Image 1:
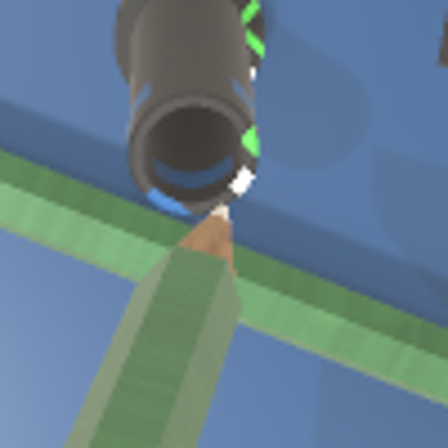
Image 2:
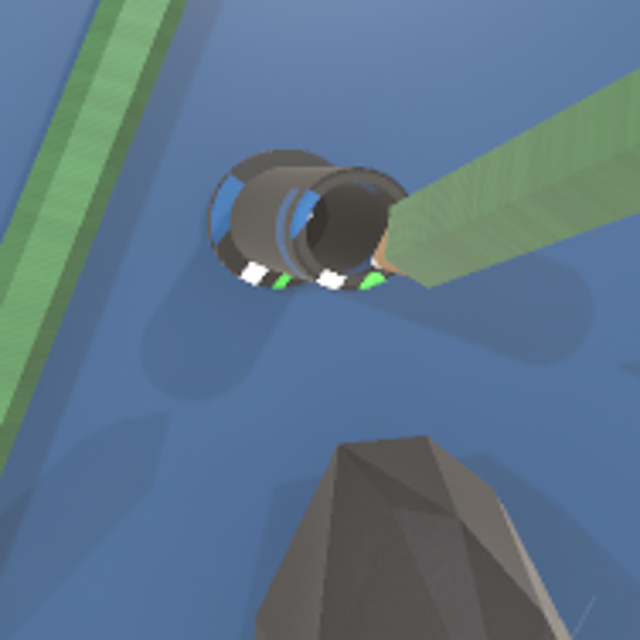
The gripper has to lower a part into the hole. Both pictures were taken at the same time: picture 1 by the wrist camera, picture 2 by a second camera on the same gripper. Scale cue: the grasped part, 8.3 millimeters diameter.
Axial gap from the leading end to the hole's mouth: 11.5 mm
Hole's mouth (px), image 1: (192, 155)
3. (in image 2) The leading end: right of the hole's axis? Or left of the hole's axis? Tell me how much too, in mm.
Left, 0.6 mm
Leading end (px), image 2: (376, 261)
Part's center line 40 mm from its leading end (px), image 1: (148, 401)
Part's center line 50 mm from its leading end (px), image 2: (552, 181)
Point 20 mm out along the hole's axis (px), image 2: (408, 236)
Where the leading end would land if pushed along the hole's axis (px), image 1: (220, 164)
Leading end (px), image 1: (223, 209)
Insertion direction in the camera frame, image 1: [0.11, -0.46, 0.88]
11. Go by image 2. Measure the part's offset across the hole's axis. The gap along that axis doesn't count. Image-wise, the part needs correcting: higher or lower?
Higher
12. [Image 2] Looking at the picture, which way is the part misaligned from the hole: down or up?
Down
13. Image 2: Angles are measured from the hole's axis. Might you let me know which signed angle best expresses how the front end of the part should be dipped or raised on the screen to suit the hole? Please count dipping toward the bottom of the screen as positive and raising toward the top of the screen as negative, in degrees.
-8.8°
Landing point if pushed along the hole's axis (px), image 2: (348, 255)
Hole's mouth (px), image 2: (355, 228)
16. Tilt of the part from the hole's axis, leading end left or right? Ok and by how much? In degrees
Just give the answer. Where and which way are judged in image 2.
Right, 0.4°
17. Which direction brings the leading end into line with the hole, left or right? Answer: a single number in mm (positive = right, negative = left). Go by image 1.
-2.4
